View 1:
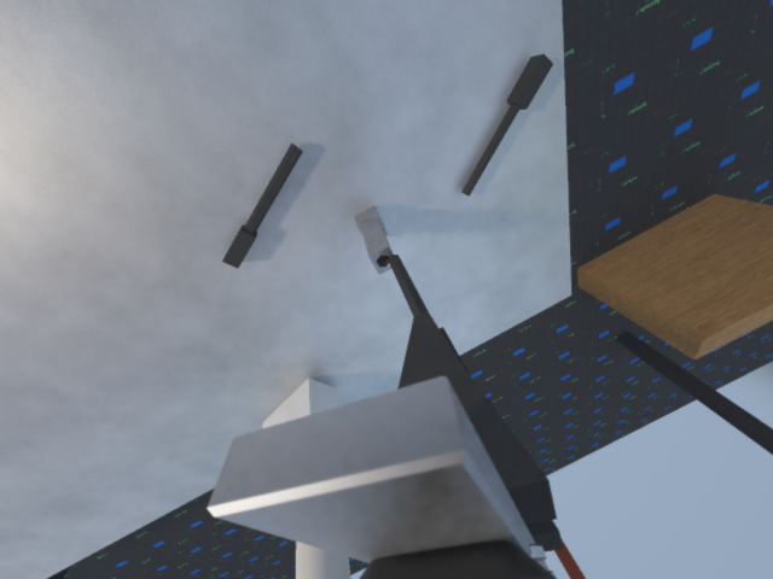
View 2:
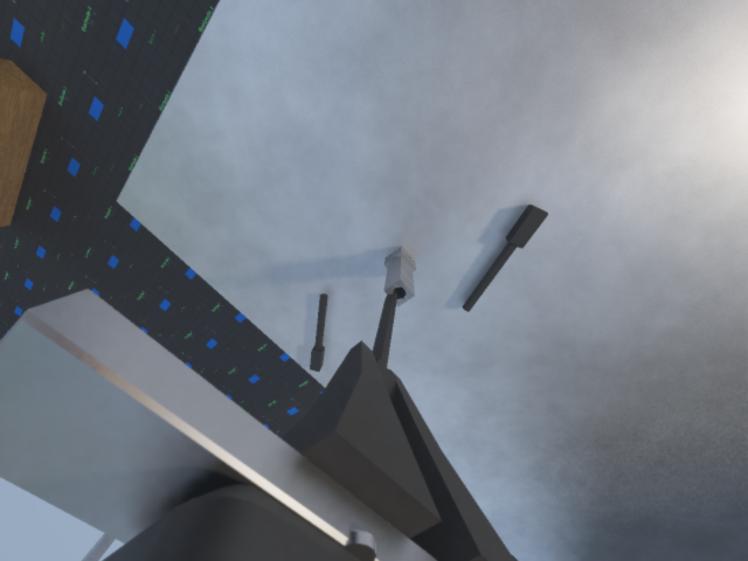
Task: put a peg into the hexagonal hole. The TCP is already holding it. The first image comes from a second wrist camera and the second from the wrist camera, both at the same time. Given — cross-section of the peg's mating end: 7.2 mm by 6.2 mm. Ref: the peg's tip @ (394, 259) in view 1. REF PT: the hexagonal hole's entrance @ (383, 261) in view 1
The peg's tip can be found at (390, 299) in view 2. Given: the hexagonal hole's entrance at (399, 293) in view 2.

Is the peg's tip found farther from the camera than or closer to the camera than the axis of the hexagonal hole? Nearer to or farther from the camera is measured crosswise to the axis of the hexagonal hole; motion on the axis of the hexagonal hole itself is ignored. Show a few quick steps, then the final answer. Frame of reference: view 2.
View 2: tip at (390, 299), hexagonal hole at (399, 293)
View 1: tip at (394, 259), hexagonal hole at (383, 261)
Let g be the gap along the axis, d the offset away from view 2's camera, and s the offset to the right in view 2
s ≈ -4.5 mm
In view 2 it looks 3.6 mm out along the axis: 0.43 g + 0.9 d + 0.03 s = 3.6
In view 1 it looks 1.0 mm out along the axis: 0.51 g - 0.71 d - 0.48 s = 1.0
Solving: g = 2.1 mm, d = 3.1 mm
=> Farther
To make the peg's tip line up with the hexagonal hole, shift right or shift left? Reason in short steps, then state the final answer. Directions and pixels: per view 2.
Tip at (390, 299), hexagonal hole at (399, 293)
Gap along the axis ≈ 2.0 mm
Pushed straight in, it lands at (391, 297)
Its miss has a component of 7.9 px left
Scale that way ≈ 1.76 px/mm
Offset = 7.9 / 1.76 = 4.5 mm
=> Right
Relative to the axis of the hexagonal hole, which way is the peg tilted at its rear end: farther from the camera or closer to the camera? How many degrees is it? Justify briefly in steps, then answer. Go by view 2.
Tip at (390, 299)
50 mm back along its center line: (379, 356)
If it were straight, that would be at (385, 357)
The difference has a component of 0.5 px closer to the camera
At about 2.06 px/mm, that's 0.5 / 2.06 = 0.2 mm
Its rear end leans asin(0.2 / 50) = 0° that way
=> 0°
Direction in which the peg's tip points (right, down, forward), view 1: [-0.22, -0.58, 0.79]
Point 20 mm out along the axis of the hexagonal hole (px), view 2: (398, 310)
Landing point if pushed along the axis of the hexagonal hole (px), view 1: (393, 257)
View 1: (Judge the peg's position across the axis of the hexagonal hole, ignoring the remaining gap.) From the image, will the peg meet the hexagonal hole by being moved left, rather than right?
Yes
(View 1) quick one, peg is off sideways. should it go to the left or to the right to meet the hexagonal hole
to the left
